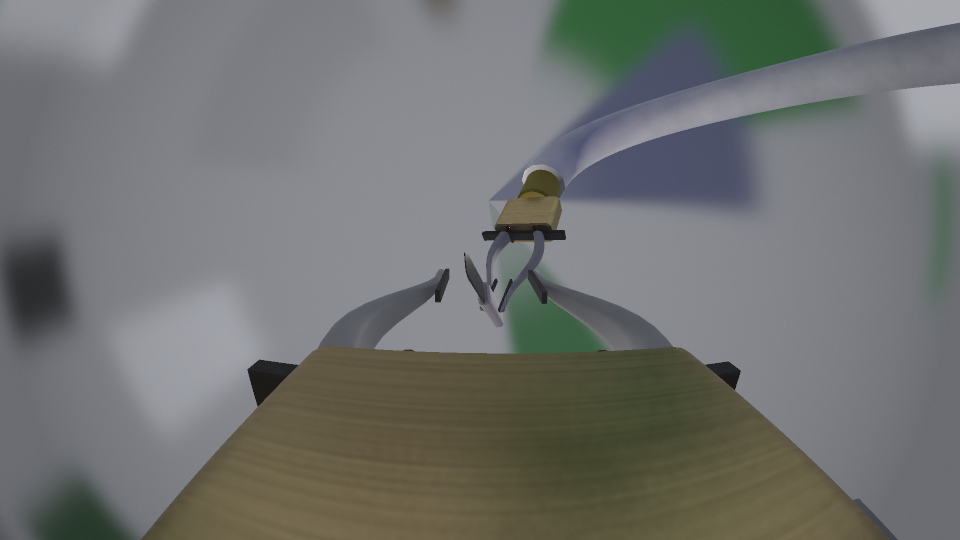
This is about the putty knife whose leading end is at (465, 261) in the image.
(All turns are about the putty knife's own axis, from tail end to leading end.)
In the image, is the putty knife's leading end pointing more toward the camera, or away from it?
toward
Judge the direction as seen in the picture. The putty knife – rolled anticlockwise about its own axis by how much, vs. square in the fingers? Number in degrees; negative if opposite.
17
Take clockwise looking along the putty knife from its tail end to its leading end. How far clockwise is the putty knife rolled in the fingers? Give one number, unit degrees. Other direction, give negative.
17
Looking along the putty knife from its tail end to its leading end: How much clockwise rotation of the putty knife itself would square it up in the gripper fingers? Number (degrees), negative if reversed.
-17
